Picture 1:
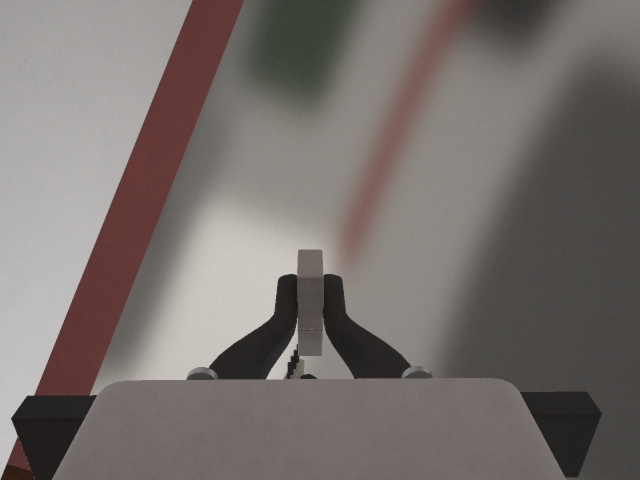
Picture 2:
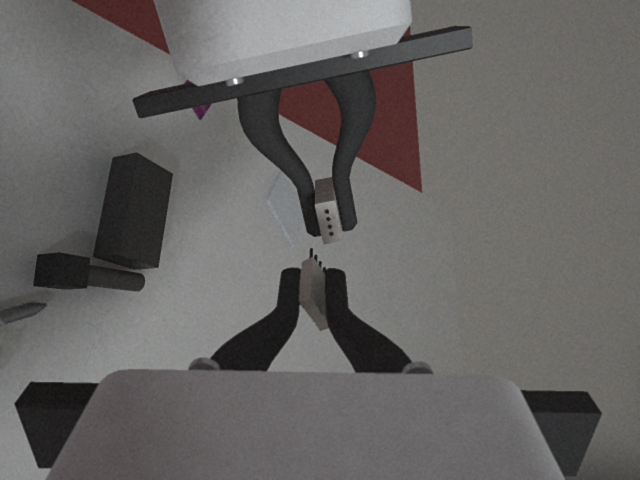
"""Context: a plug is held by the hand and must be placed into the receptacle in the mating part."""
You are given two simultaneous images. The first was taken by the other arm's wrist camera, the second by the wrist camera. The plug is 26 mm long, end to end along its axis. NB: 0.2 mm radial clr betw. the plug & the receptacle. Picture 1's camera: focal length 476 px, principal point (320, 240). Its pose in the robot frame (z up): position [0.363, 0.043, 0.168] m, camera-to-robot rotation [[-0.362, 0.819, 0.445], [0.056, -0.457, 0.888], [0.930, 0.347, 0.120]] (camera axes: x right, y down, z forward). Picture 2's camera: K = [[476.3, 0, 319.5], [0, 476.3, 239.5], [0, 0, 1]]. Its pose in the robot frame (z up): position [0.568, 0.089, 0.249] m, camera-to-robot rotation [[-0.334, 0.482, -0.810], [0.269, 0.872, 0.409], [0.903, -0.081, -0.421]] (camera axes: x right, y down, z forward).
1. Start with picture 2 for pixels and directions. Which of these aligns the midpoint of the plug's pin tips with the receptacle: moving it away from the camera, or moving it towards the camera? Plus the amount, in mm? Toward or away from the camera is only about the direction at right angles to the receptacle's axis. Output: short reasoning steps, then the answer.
Picture 2: tip at (317, 259), receptacle at (329, 223)
Picture 1: tip at (293, 353), receptacle at (310, 338)
Let g be the gap along the axis, d the offset away from picture 2's camera, and s the offset to the right in picture 2
s ≈ -3.8 mm
In picture 2 it looks 10.4 mm out along the axis: 0.39 g + 0.92 d + 0.03 s = 10.4
In picture 1 it looks 4.4 mm out along the axis: 0.78 g - 0.62 d - 0.1 s = 4.4
Solving: g = 10.6 mm, d = 6.9 mm
=> Towards, 6.9 mm
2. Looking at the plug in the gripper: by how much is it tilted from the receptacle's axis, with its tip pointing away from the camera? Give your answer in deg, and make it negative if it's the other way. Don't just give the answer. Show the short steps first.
If it were straight, the plug would be seen about 27° from end-on
It's seen about 33° from end-on
Its back end leans 33 - 27 = 6° away from the camera, so its tip points towards the camera
=> -6
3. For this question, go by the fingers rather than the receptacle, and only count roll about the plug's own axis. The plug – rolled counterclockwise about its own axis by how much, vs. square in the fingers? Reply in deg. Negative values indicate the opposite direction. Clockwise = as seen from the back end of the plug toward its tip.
31
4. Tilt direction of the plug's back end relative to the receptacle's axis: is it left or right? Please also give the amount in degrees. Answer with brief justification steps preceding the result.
Tip at (317, 259)
20 mm back along its center line: (316, 301)
If it were straight, that would be at (318, 294)
The difference has a component of 2.5 px left
At about 3.85 px/mm, that's 2.5 / 3.85 = 0.6 mm
Its back end leans asin(0.6 / 20) = 2° that way, so its tip points right
=> Left, 2°
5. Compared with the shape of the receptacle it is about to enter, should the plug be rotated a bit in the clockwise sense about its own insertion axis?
Yes
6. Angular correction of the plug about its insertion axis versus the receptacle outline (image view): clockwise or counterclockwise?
clockwise
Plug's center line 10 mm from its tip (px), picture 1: (292, 377)
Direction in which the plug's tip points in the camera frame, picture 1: [0.06, -0.84, -0.54]
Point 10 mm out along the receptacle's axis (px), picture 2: (329, 236)
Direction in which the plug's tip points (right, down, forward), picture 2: [0.02, -0.51, 0.86]
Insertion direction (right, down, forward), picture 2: [-0.01, -0.42, 0.91]
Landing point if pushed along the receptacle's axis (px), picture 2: (317, 243)
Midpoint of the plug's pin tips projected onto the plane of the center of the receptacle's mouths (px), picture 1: (293, 324)
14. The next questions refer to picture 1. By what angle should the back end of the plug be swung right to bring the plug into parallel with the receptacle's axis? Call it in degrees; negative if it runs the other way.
3
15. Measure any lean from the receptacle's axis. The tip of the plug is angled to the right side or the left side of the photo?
It is angled to the right side.
